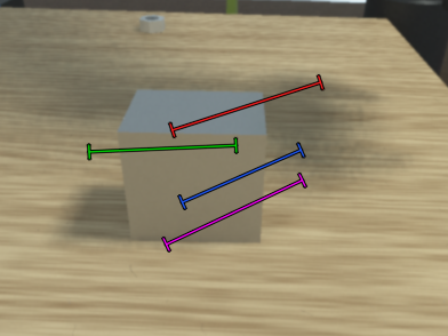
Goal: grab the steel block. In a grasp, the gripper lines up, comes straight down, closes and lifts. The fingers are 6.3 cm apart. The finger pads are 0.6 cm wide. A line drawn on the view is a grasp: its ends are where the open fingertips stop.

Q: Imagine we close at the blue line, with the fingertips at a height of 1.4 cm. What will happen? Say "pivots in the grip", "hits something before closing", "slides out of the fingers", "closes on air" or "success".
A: hits something before closing
